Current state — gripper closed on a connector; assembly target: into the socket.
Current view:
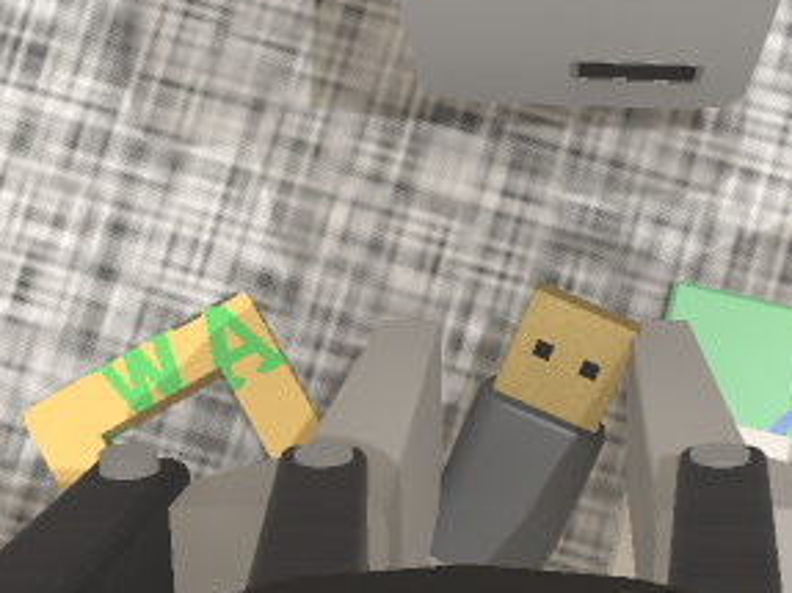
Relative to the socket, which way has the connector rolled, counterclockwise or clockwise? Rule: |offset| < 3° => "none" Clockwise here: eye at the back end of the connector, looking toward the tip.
none

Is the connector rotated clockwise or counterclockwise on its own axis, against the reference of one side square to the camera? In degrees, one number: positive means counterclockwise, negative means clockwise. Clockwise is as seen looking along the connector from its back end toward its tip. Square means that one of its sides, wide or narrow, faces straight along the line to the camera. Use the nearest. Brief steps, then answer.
Across its tip, its midline runs from (536, 283) to (642, 329)
Square to the camera, that would run from (537, 283) to (642, 329)
So it's rolled about 1° clockwise
Final answer: -1

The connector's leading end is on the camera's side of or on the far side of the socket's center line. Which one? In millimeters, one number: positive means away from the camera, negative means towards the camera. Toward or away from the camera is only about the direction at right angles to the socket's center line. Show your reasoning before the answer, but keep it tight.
Tip at (589, 306), socket at (636, 72)
Gap along the axis ≈ 26.6 mm
Pushed straight in, it lands at (598, 60)
Its miss has a component of 10.6 px towards the camera
Scale that way ≈ 2.97 px/mm
Offset = 10.6 / 2.97 = 3.6 mm
Final answer: -3.6

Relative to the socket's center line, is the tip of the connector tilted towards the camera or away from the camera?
towards

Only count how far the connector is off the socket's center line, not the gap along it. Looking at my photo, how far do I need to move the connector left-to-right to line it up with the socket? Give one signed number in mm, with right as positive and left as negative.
+4.1 mm

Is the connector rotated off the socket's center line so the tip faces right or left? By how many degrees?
right, 22°
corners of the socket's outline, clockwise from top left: (578, 62), (697, 66), (693, 81), (577, 77)
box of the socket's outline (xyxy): [577, 62, 697, 81]
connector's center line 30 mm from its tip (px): (482, 548)
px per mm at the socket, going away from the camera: 2.9
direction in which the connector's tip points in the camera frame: [0.38, -0.87, -0.31]
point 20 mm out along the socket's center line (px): (630, 252)
